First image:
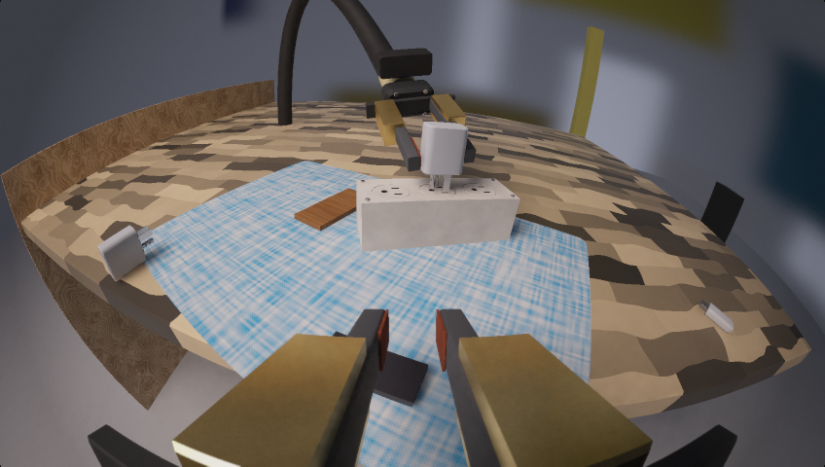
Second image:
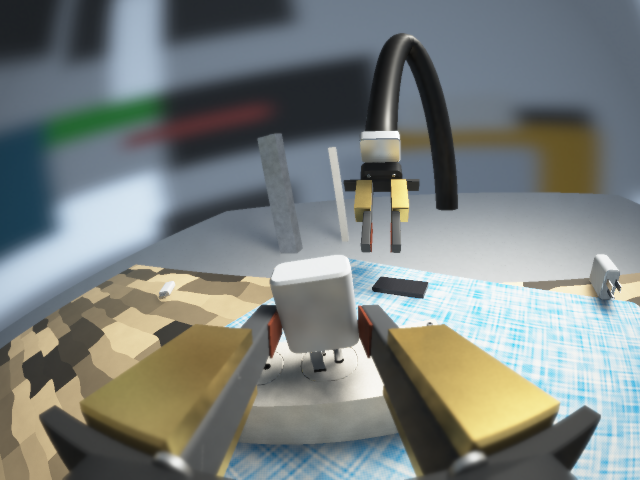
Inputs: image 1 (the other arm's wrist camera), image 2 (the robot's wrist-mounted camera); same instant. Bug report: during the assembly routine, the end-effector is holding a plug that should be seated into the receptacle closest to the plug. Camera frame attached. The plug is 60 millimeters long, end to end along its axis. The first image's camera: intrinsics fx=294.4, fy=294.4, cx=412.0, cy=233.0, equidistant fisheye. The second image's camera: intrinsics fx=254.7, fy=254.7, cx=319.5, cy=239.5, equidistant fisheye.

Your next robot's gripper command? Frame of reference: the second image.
It's lined up and straight, so guide it straight in.

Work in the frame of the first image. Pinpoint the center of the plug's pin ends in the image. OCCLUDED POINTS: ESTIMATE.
(437, 188)

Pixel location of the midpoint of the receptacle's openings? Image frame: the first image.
(437, 190)

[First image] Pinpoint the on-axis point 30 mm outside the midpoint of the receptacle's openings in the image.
(441, 158)

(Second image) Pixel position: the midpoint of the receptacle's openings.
(329, 361)

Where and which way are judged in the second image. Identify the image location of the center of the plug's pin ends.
(328, 359)

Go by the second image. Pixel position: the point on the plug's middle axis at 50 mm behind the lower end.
(313, 285)

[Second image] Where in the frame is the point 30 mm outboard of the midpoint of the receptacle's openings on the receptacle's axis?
(320, 321)

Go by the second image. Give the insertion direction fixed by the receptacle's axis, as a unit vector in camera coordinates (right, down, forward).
[0.16, 0.93, 0.32]

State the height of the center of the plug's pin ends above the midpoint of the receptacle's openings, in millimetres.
2 mm

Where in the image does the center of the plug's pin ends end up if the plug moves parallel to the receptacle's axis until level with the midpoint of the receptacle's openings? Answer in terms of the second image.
(329, 361)

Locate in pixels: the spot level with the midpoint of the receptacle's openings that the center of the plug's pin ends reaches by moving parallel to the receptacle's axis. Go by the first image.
(437, 190)

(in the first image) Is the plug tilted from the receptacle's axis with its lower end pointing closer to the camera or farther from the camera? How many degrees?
0°

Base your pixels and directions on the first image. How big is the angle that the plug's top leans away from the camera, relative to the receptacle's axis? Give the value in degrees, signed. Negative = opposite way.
0
